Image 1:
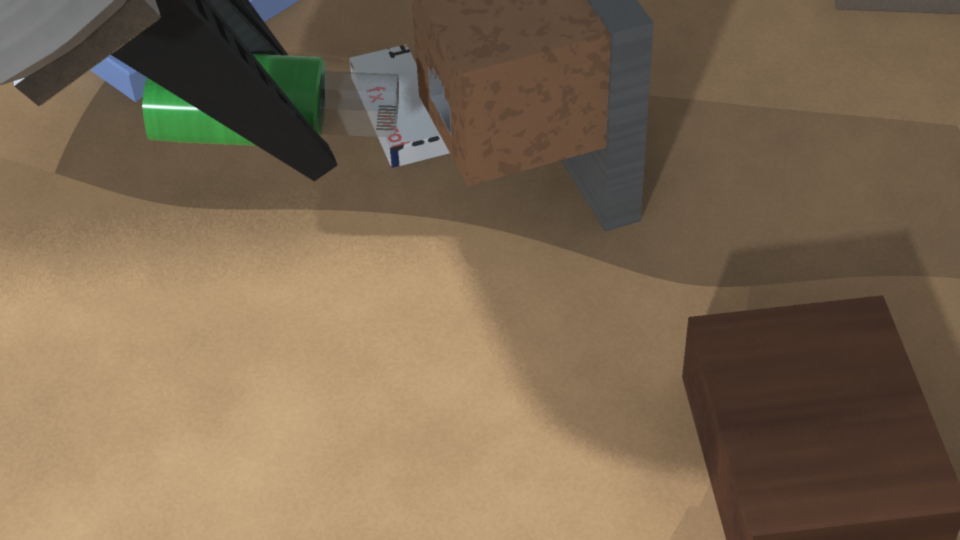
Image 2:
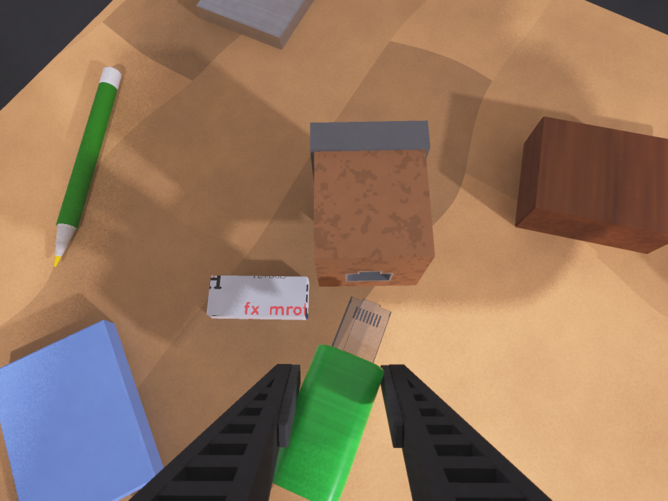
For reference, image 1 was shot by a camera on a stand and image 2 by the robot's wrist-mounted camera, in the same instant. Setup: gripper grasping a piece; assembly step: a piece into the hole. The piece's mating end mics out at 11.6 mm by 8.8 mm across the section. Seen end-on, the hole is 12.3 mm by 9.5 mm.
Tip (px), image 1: (397, 105)
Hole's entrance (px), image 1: (439, 101)
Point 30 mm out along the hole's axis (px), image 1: (296, 140)
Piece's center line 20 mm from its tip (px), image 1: (296, 101)
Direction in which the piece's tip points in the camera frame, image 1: [1.00, 0.04, 0.00]
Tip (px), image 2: (370, 306)
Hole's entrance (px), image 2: (368, 277)
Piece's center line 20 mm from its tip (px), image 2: (344, 376)
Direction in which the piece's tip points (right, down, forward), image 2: [0.37, -0.86, 0.35]
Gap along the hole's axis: 8.9 mm
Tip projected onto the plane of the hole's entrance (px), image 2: (369, 275)
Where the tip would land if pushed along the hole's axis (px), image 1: (439, 94)

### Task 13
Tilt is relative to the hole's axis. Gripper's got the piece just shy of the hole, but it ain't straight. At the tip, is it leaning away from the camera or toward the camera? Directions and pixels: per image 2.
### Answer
Away

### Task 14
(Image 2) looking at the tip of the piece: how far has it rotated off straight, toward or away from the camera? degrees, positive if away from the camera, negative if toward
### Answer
+5.4°

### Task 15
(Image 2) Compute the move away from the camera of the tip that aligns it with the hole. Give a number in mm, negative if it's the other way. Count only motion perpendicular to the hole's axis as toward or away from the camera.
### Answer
1.9

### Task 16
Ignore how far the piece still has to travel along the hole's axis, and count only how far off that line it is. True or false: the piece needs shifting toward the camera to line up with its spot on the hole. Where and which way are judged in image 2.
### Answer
False

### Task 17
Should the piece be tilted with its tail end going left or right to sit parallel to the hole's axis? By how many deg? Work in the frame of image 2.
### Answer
21.9° right

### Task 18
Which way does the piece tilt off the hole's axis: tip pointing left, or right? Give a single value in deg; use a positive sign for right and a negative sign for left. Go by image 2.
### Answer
21.9

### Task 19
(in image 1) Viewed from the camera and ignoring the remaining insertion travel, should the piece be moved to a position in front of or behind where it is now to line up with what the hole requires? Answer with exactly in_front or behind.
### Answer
behind

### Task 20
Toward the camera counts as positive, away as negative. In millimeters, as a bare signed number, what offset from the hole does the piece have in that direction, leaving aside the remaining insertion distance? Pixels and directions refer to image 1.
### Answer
1.3
